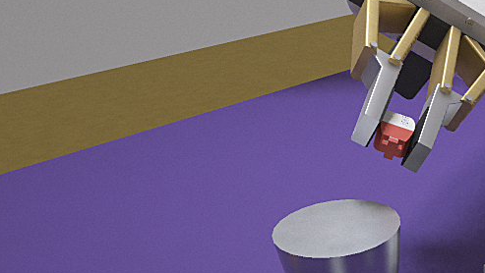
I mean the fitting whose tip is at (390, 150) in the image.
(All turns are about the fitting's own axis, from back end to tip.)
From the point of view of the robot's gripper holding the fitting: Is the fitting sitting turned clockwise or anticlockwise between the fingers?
Clockwise

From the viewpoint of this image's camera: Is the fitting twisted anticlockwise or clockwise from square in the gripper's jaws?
Anticlockwise
